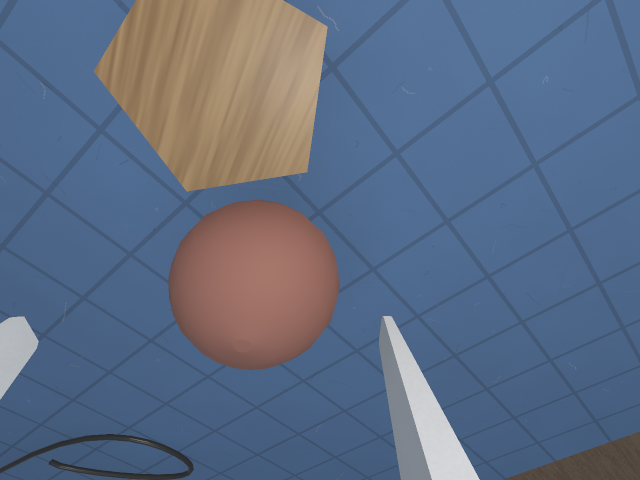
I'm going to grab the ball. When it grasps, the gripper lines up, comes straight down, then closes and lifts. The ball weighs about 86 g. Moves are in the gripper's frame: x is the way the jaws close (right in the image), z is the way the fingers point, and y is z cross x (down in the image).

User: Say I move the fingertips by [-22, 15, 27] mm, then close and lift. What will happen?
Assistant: A finger hits the ball on the way in.

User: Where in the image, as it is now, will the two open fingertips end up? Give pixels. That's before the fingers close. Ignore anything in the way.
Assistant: [40, 305] and [306, 304]

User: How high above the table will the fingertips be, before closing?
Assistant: 44 mm

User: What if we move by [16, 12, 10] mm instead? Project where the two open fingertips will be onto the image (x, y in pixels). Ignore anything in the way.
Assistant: [117, 334] and [420, 333]

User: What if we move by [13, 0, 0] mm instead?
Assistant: [76, 329] and [424, 328]
